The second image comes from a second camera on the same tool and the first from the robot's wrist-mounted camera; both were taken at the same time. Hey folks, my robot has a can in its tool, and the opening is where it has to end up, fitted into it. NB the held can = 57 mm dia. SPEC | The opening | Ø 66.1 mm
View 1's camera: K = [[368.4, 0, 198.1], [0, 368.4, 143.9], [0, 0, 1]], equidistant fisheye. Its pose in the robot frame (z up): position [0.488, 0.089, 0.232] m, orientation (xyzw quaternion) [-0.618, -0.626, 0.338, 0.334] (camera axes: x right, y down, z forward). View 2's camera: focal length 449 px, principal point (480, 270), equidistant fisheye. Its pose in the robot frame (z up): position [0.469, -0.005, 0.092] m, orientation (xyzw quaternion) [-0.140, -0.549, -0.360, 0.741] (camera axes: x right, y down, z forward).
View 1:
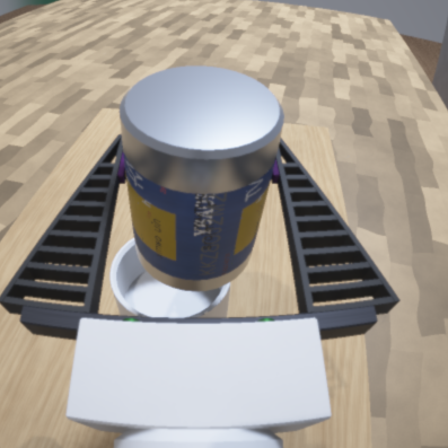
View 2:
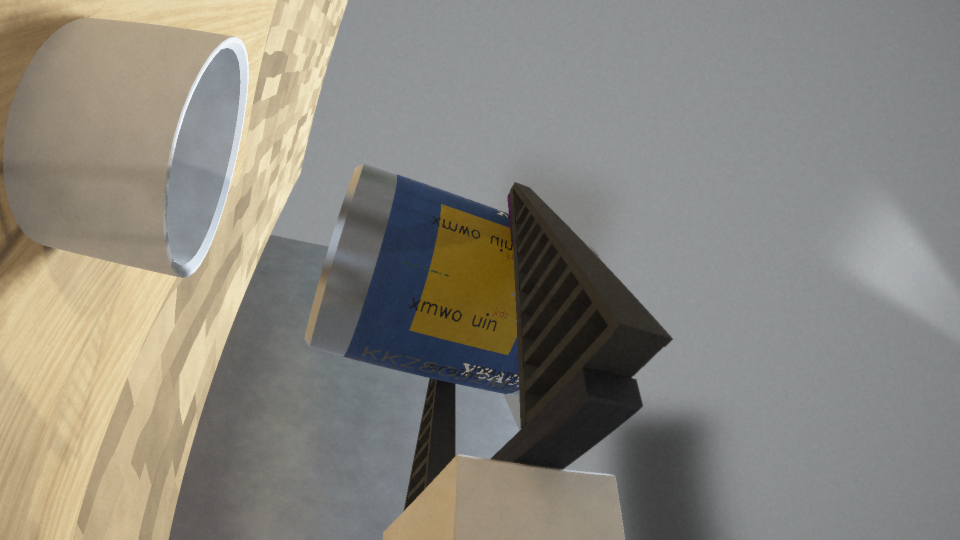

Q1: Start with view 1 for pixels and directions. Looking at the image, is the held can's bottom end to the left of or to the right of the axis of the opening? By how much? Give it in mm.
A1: 14 mm right
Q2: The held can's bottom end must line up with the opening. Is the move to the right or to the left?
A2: Left
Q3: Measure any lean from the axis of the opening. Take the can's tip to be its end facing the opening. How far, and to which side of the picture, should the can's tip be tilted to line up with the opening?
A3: 2° to the right
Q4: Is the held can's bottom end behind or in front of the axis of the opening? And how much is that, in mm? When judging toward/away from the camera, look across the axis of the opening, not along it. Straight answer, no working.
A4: 16 mm in front
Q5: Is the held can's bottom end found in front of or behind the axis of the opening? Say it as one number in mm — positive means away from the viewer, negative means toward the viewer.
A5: -16
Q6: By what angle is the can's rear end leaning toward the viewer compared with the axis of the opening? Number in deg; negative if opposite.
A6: +6
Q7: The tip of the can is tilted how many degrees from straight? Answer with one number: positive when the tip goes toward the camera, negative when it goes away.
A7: -6°
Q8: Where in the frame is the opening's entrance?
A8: (170, 270)
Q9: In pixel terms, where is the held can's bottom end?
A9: (194, 242)
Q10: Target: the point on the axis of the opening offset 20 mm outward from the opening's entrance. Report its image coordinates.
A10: (168, 248)
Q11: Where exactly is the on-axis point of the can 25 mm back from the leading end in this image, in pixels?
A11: (196, 209)
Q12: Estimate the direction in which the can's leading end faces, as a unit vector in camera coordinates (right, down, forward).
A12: [-0.04, 0.78, 0.62]
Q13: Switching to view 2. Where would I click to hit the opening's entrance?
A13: (211, 157)
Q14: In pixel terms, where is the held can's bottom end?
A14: (328, 252)
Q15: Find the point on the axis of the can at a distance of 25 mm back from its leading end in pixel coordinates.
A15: (406, 276)
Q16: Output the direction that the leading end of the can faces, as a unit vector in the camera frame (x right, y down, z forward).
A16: [-0.91, -0.28, -0.32]
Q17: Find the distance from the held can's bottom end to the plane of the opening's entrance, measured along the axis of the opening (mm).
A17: 42
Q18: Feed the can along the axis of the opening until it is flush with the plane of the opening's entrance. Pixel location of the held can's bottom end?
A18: (195, 225)
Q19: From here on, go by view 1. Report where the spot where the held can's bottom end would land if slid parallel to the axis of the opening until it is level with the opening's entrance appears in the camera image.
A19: (194, 290)
